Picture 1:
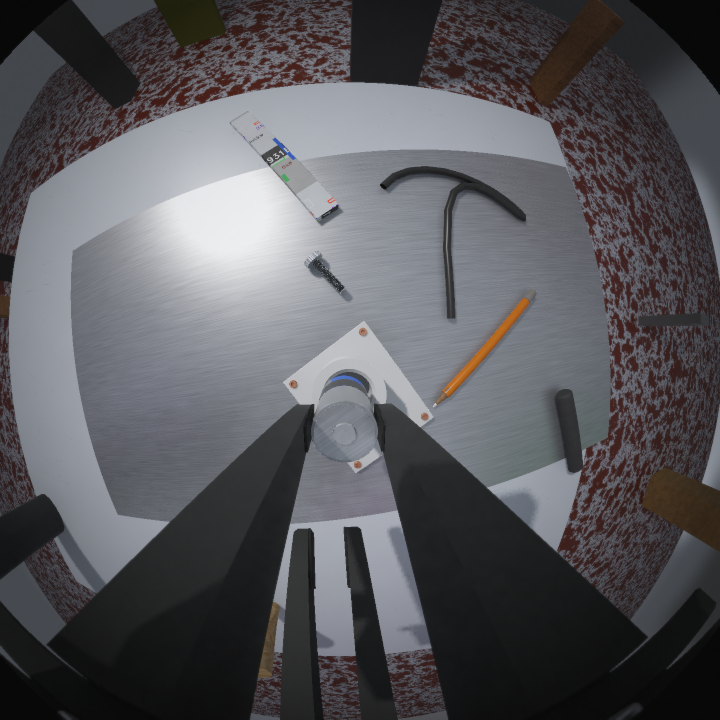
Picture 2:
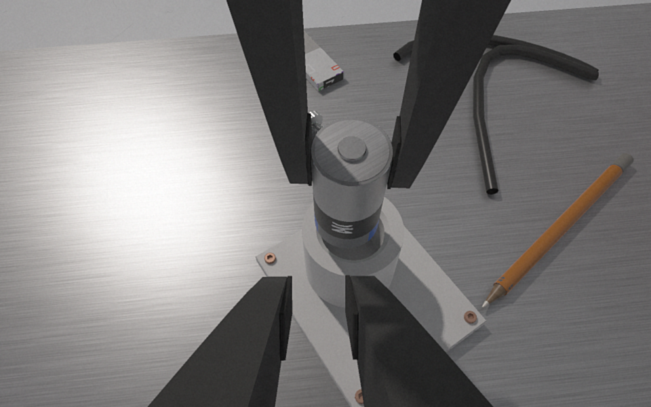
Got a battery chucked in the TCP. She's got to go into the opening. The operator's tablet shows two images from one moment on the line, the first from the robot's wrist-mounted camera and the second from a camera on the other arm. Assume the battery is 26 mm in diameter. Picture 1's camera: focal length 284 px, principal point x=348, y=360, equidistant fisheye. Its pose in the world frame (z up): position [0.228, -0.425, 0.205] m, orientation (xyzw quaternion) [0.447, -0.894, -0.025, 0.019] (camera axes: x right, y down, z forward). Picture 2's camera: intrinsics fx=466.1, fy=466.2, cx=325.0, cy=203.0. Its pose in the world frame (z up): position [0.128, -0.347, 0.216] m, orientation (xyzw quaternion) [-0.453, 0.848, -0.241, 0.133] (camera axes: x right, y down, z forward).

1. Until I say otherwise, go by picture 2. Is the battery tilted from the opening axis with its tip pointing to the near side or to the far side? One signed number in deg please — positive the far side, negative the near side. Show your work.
Tip at x=346, y=219
50 mm back along its center line: x=351, y=149
If it were straight, that would be at x=351, y=140
The difference has a component of 9.1 px to the near side
At about 2.47 px/mm, that's 9.1 / 2.47 = 3.7 mm
Its rear end leans asin(3.7 / 50) = 4° that way, so its tip points to the far side
=> 4
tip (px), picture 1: x=344, y=398
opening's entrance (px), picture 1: x=349, y=395
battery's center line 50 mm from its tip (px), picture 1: x=344, y=433
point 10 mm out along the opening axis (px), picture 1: x=349, y=399
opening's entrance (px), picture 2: x=352, y=228
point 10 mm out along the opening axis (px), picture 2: x=353, y=217
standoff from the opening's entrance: 8.2 mm
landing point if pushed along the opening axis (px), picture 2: x=345, y=228
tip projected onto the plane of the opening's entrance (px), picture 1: x=344, y=395

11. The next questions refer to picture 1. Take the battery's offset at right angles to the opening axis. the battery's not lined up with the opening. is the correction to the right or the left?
to the right

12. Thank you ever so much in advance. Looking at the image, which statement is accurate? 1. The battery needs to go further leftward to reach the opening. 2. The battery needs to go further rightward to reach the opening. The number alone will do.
2
